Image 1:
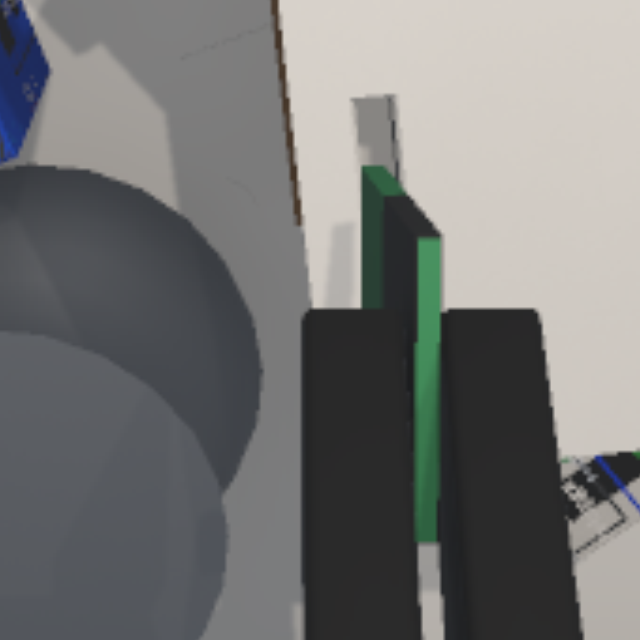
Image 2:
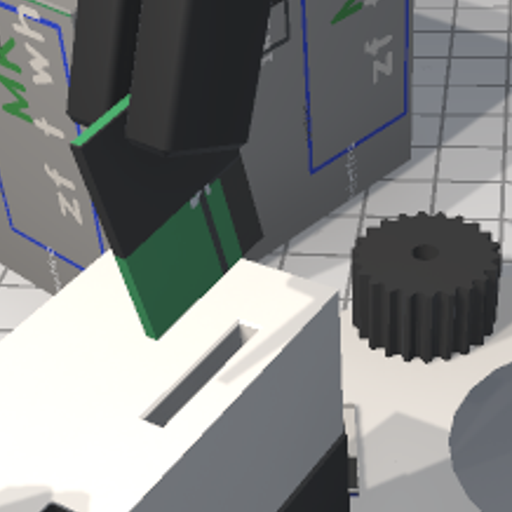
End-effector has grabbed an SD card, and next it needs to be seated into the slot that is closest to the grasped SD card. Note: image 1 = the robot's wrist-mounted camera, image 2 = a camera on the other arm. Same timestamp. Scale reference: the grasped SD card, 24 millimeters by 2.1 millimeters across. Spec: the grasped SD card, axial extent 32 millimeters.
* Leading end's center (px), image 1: (371, 296)
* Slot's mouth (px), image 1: (385, 226)
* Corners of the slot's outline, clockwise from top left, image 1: (354, 102), (392, 98), (415, 344), (378, 348)
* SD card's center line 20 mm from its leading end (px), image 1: (404, 353)
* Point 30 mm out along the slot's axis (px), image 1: (404, 345)
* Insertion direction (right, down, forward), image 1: [-0.01, -0.37, 0.93]
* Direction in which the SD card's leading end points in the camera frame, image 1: [-0.10, -0.23, 0.97]
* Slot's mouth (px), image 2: (202, 370)
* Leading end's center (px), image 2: (207, 286)
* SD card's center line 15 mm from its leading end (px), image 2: (178, 201)
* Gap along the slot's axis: 16 mm
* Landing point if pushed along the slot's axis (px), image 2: (217, 371)
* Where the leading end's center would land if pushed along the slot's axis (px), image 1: (364, 237)

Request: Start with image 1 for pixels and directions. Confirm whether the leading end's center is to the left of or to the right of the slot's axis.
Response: Left

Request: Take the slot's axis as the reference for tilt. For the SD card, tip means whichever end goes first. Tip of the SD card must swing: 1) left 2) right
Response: 2

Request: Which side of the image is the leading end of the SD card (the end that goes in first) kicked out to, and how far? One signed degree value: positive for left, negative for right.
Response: 6°

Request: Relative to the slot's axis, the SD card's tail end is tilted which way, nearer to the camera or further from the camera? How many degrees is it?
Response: 7 degrees nearer

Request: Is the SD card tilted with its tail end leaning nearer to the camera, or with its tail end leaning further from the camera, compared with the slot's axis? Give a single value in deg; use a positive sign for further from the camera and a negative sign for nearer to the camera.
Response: -7

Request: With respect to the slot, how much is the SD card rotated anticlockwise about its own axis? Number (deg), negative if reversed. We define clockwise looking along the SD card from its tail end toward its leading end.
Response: -6

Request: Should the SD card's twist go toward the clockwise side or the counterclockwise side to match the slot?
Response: counterclockwise
